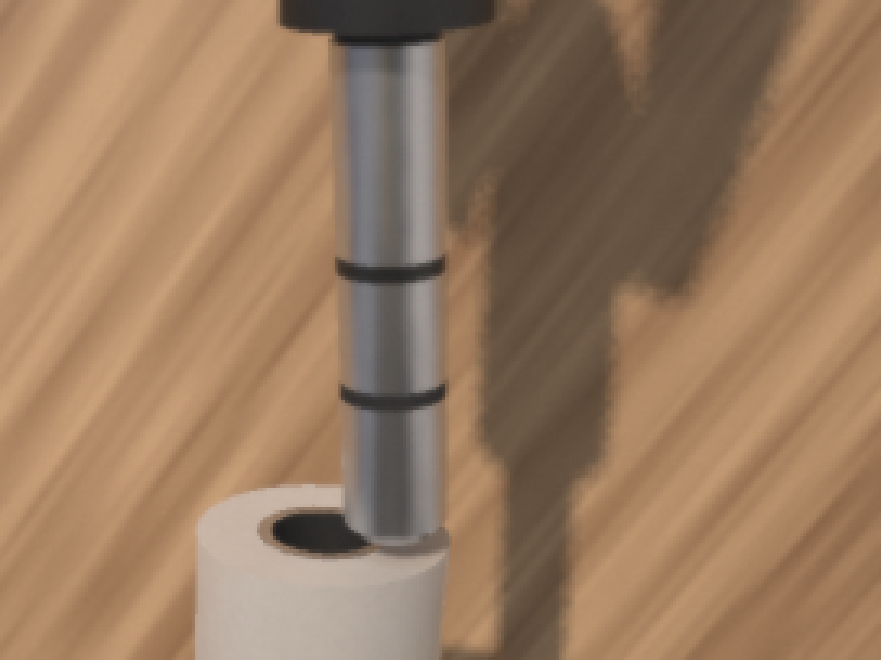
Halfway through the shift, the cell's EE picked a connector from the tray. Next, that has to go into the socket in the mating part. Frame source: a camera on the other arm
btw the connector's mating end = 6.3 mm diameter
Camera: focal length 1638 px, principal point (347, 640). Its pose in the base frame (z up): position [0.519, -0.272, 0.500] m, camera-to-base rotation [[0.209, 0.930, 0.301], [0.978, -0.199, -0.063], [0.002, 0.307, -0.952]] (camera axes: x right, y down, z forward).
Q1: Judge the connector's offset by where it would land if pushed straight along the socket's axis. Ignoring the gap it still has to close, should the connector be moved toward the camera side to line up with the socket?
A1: No
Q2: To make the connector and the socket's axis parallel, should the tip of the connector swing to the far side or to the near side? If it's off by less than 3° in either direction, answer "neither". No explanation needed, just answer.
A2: neither
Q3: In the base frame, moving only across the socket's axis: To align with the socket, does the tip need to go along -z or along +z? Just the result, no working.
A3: -z
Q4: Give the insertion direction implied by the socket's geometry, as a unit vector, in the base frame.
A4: [0.95, -0.26, -0.16]
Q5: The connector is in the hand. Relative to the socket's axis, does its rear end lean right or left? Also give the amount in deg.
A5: 5° left
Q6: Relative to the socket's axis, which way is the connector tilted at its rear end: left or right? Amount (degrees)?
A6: 5° left
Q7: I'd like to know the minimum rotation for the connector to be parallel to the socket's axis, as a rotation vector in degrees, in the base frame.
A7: [-1, -1, -5]
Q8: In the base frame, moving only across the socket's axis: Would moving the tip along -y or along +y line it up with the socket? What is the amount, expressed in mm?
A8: 4 mm -y
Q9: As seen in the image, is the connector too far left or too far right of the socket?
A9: Too far right
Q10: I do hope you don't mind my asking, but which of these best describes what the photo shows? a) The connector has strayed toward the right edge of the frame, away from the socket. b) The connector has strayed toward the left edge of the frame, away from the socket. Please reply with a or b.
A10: a
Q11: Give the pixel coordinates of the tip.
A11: (395, 531)
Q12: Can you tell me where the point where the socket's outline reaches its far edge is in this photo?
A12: (325, 512)
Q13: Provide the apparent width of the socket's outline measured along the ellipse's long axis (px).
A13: 105
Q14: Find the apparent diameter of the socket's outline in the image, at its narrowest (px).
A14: 42
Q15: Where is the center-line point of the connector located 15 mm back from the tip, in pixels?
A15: (391, 294)
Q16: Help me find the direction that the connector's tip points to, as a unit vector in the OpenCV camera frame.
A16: [0.03, 0.88, 0.47]
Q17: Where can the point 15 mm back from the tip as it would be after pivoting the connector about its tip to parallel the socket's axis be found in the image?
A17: (412, 293)
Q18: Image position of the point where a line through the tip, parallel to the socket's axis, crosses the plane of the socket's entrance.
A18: (393, 554)
